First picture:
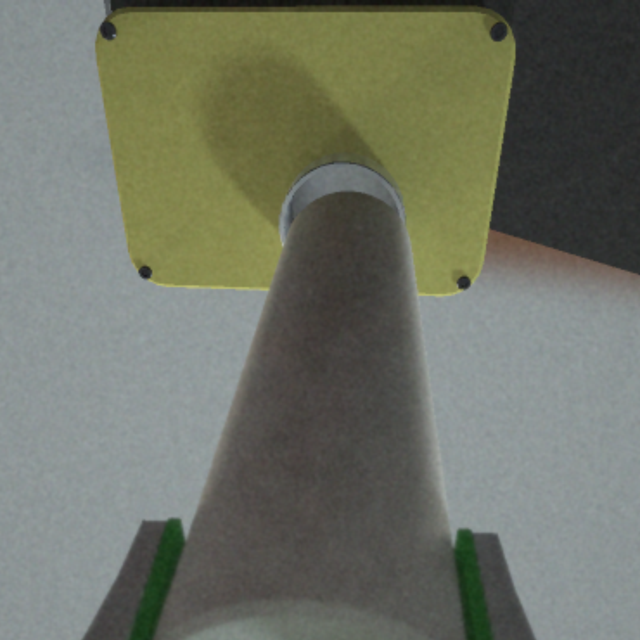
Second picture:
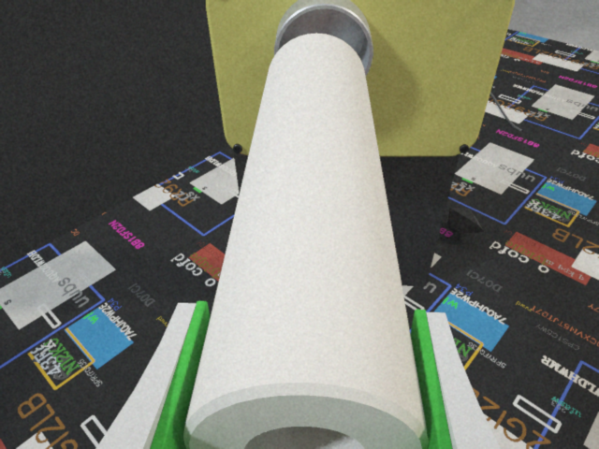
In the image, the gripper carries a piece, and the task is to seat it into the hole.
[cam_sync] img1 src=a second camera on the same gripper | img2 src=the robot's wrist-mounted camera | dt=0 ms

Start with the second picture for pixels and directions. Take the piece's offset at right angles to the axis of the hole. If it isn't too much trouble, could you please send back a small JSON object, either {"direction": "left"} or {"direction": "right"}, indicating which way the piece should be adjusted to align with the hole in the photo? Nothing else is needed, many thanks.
{"direction": "right"}

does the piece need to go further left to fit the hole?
no

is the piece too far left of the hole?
yes

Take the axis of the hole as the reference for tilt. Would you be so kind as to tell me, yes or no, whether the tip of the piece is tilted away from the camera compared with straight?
Yes

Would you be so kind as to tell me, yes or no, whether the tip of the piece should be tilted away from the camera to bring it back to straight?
No
